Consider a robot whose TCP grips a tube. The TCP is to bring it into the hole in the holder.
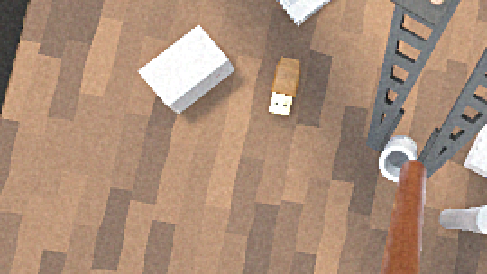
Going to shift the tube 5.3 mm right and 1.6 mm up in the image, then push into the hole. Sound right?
Not yet. That move goes the wrong way. Swing the tube's back end 5.7° up in the image, pivoting on its tip. Move the tube 5.3 mm left and 1.6 mm up in the image. Then slide it straight in.
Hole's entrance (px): (397,163)
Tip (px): (413,173)
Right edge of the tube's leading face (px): (426,173)
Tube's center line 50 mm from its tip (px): (404,236)
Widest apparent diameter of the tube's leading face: 27 px
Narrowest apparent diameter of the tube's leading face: 25 px
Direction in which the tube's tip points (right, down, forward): [0.00, -0.26, 0.96]
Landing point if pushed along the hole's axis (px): (414,168)
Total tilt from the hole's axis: 5.7°
